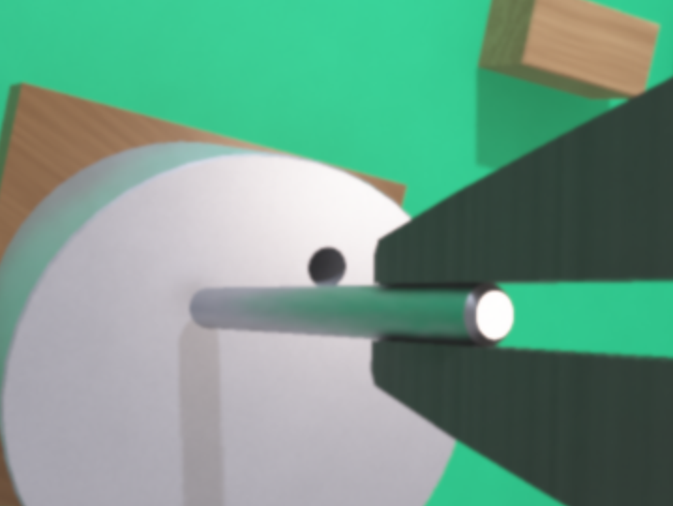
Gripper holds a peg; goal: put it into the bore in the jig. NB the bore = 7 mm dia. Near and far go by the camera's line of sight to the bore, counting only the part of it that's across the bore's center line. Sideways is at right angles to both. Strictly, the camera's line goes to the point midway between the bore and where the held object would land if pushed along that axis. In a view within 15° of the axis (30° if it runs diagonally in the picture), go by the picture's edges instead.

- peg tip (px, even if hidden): (206, 307)
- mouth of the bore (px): (327, 267)
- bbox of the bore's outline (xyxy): [307, 246, 346, 287]
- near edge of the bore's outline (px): (310, 257)
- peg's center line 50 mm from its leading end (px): (393, 312)
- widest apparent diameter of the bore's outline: 42 px
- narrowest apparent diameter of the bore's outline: 38 px
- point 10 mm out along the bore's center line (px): (350, 276)
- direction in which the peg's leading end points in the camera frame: [-0.57, -0.01, 0.82]
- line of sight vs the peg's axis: 24.7 degrees
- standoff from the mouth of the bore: 3.2 mm
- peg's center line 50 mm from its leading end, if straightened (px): (321, 395)
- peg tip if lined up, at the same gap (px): (334, 270)
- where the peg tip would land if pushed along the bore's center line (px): (201, 304)
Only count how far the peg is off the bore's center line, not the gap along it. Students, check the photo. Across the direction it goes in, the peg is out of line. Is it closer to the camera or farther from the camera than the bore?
Closer
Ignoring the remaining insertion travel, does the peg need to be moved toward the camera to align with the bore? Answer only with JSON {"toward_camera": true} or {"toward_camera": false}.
{"toward_camera": false}
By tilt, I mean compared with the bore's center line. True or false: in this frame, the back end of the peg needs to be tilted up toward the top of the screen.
False
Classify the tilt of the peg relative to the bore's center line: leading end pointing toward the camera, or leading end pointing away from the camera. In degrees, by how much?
toward, 4.4 degrees
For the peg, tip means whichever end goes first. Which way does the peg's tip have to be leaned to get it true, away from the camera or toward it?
Away
